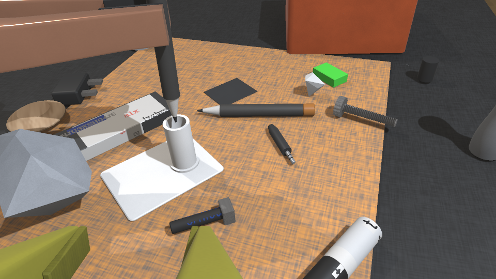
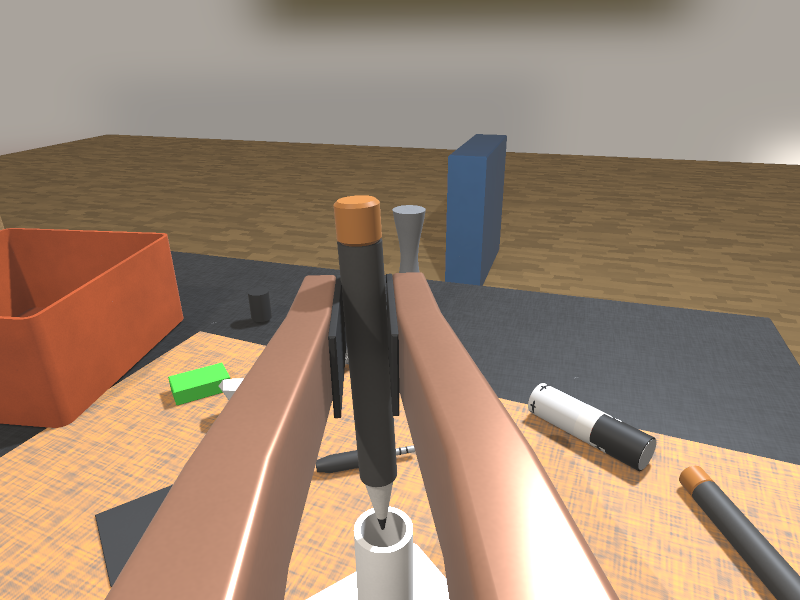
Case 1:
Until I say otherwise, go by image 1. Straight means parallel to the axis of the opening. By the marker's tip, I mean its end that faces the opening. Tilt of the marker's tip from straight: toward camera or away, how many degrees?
Toward, 2°
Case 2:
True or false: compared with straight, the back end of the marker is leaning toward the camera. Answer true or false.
false
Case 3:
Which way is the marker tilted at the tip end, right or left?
Left
